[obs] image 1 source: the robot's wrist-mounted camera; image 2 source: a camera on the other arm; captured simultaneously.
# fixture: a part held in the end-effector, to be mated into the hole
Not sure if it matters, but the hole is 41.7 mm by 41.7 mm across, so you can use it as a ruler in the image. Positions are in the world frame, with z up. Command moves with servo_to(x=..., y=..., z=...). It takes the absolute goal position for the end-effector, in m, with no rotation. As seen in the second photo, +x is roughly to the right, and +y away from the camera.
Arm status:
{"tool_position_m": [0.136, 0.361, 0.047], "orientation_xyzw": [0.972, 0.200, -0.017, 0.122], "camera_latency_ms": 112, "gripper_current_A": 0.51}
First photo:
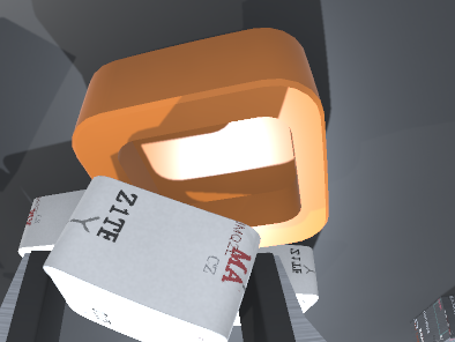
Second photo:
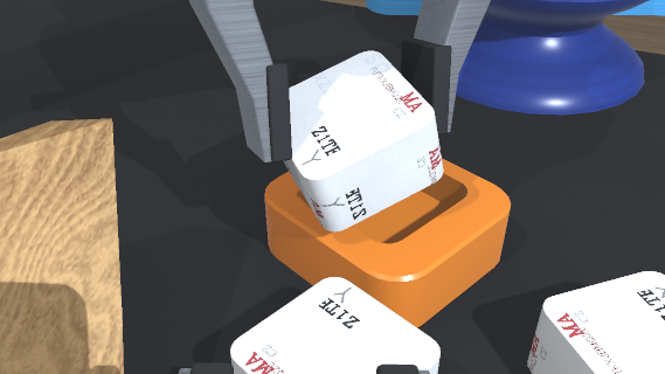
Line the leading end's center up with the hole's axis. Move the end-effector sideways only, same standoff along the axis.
servo_to(x=0.144, y=0.368, z=0.047)
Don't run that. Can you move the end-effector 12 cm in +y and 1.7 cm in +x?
servo_to(x=0.153, y=0.481, z=0.047)
